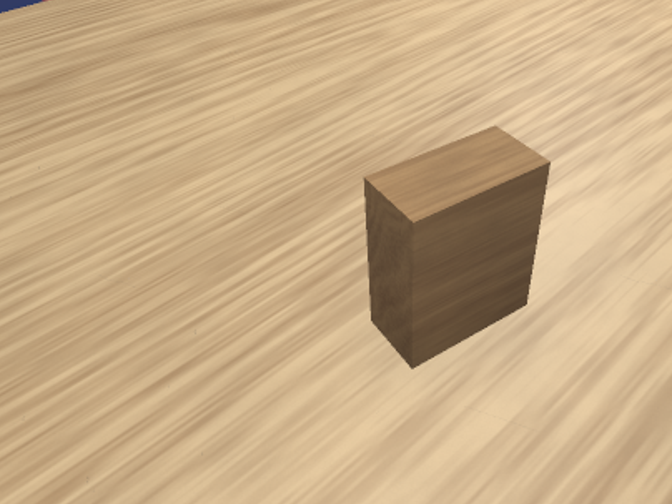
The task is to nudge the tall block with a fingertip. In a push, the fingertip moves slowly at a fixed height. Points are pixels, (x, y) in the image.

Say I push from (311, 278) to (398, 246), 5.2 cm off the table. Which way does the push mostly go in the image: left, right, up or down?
right

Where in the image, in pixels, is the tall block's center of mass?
(453, 247)

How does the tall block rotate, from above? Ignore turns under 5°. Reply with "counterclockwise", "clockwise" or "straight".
straight
